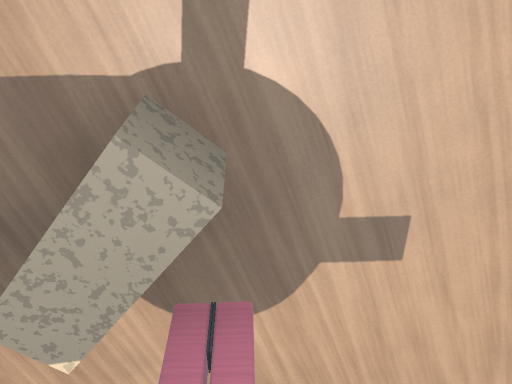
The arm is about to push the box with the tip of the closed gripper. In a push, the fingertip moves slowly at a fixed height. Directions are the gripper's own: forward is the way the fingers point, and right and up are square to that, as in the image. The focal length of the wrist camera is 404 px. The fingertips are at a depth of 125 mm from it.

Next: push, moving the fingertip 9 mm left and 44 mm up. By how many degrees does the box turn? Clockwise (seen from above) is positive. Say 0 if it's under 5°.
-27

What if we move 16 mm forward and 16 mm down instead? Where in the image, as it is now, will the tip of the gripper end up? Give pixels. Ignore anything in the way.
[220, 309]
